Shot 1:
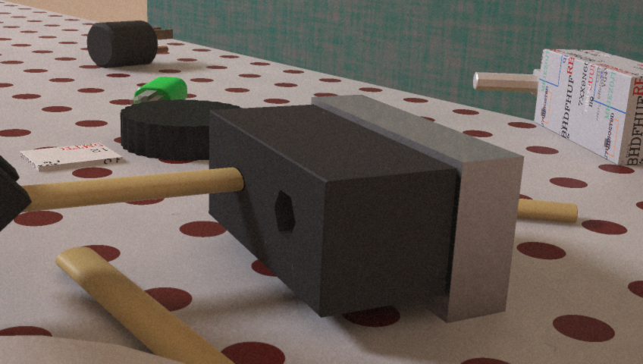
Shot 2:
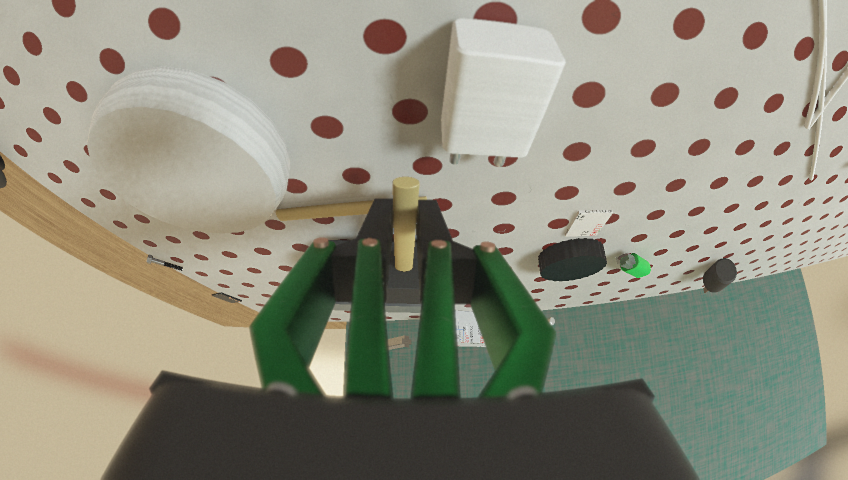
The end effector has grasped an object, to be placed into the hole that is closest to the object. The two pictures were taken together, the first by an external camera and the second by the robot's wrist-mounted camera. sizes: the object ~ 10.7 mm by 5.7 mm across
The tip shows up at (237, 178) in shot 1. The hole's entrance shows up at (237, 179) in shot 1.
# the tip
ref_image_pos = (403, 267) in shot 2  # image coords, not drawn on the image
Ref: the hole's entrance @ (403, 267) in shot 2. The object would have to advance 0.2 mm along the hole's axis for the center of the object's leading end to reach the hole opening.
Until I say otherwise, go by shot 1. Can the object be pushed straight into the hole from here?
Yes. It's lined up and straight, so push it straight in.

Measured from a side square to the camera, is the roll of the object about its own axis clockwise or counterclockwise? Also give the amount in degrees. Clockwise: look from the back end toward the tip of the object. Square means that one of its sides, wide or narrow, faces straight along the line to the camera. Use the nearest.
Clockwise, 18°
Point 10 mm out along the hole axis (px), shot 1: (201, 182)
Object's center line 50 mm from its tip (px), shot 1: (41, 197)
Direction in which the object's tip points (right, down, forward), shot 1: [0.89, -0.09, 0.44]
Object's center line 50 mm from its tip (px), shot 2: (404, 229)
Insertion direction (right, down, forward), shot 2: [-0.06, 0.44, 0.90]
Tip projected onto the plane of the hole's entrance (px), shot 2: (403, 267)
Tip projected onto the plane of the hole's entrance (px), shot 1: (237, 178)
